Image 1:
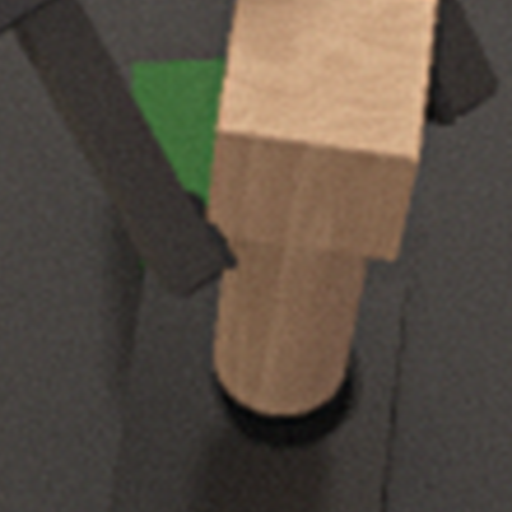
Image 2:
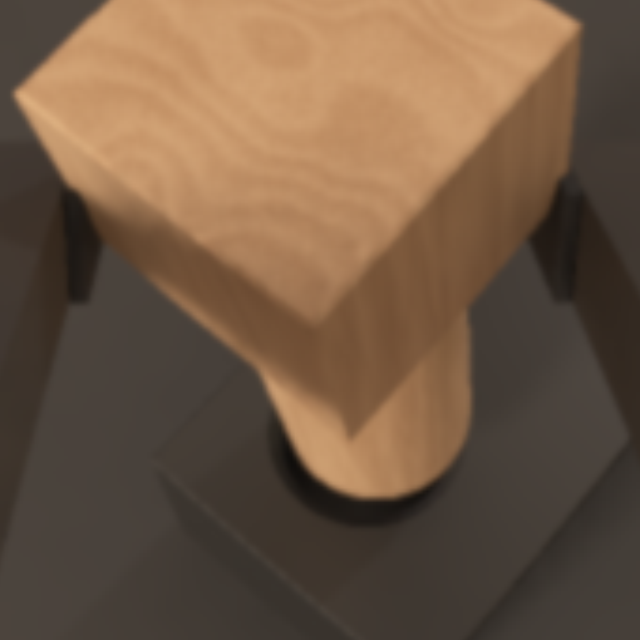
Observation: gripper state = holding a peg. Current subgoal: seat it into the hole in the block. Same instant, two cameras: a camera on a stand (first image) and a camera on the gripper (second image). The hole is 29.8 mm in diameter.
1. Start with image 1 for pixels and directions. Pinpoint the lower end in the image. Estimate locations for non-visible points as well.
[279, 359]
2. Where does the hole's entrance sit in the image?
[287, 383]
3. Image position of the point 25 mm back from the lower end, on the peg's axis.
[289, 299]
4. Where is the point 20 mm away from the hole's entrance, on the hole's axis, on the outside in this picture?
[287, 342]
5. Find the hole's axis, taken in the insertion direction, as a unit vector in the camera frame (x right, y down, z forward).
[0.03, 0.35, 0.94]
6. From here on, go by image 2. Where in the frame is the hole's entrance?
[367, 431]
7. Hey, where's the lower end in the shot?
[379, 411]
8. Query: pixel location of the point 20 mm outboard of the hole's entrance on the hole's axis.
[370, 394]
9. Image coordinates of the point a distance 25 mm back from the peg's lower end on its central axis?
[367, 361]
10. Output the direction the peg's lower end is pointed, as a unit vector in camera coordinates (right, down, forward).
[0.15, 0.47, 0.87]
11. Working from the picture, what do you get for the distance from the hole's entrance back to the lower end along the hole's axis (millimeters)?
13 mm
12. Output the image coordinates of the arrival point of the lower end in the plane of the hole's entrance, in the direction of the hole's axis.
[376, 434]
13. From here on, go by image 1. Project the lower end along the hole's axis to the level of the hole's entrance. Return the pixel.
[279, 385]
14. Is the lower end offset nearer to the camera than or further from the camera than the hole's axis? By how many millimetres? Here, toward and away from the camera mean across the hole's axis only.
0 mm
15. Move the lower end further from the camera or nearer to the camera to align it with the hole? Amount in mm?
0 mm
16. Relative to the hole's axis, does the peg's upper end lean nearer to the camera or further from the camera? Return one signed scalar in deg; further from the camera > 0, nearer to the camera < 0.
4
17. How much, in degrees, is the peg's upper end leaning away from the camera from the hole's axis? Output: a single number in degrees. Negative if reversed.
4
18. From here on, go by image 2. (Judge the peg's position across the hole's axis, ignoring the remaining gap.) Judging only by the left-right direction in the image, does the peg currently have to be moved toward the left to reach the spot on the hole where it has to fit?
Yes
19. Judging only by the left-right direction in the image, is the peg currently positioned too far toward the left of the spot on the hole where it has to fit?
No
